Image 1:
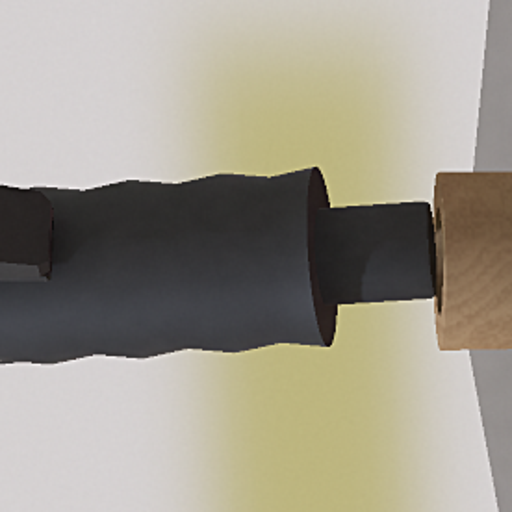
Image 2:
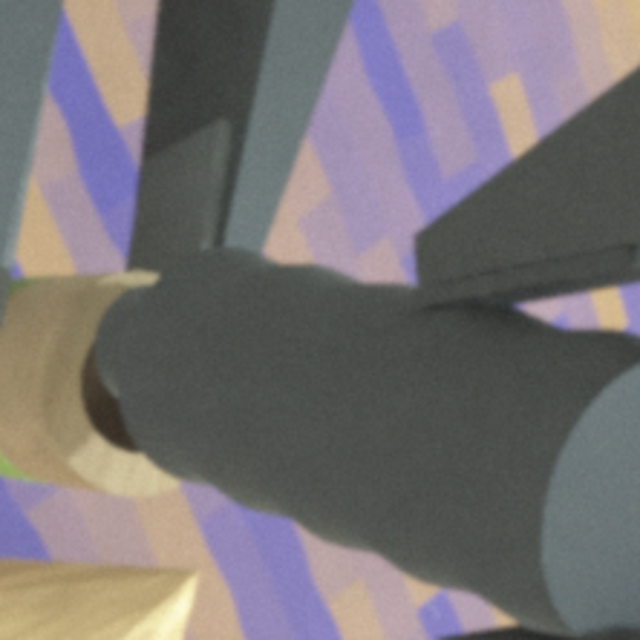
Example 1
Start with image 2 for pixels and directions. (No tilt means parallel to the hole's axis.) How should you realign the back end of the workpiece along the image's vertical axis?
Tilt it up
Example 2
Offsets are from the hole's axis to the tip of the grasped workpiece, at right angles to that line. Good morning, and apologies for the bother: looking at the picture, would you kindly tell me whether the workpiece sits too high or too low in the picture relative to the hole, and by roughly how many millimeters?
Too high, by 4 mm
